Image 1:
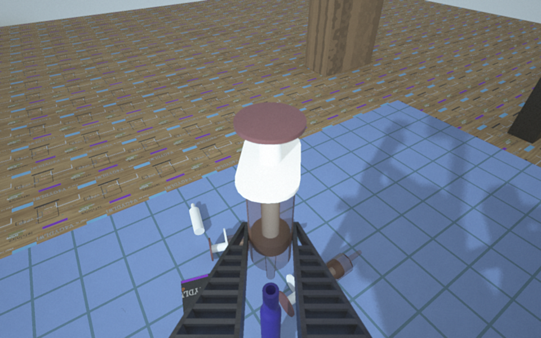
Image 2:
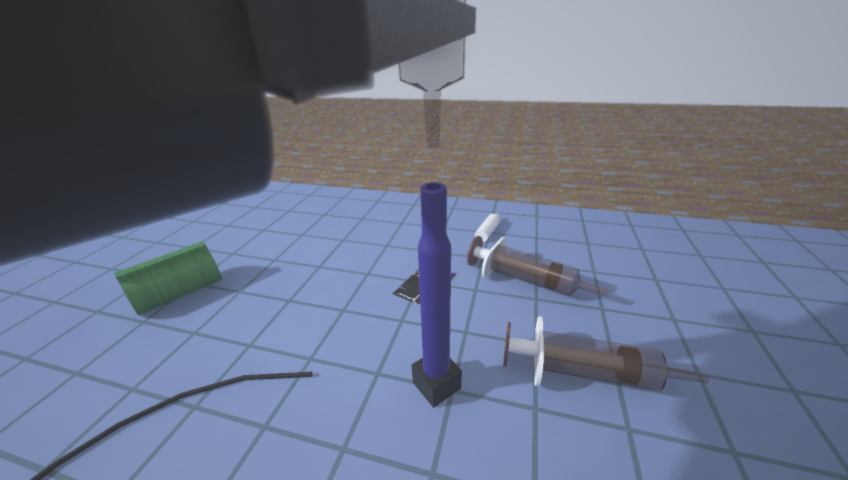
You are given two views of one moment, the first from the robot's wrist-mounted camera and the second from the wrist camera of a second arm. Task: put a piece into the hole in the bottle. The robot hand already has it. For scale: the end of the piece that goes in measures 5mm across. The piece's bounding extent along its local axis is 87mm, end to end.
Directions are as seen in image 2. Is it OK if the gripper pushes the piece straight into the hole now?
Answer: Yes. It's lined up and straight, so guide it straight in.
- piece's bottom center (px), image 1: (270, 275)
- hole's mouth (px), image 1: (270, 289)
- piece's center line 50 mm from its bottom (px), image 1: (270, 204)
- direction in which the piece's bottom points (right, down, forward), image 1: [0.00, 0.76, 0.65]
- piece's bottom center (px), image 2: (433, 146)
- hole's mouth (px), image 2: (433, 186)
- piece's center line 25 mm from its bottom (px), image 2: (431, 54)
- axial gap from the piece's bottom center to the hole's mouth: 13.3 mm
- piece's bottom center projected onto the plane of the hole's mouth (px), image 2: (433, 186)
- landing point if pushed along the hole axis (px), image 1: (270, 289)

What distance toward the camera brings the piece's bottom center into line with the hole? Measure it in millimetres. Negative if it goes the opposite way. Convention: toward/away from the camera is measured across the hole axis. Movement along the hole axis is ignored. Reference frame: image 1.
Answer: +0.1
